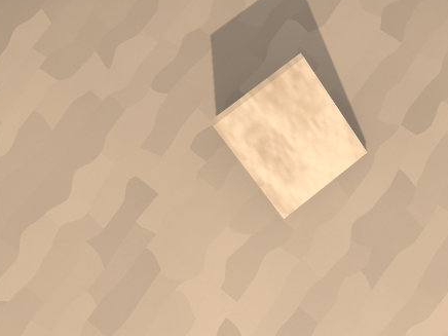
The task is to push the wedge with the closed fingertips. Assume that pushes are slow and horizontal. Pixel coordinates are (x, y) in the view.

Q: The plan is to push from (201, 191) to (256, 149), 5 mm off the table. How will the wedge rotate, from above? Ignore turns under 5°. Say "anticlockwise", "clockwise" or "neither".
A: neither
